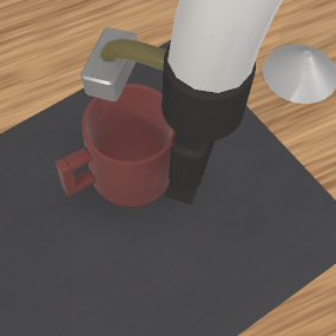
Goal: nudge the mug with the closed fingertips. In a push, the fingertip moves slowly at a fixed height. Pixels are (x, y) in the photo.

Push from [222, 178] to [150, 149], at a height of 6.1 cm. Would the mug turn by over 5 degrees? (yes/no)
no
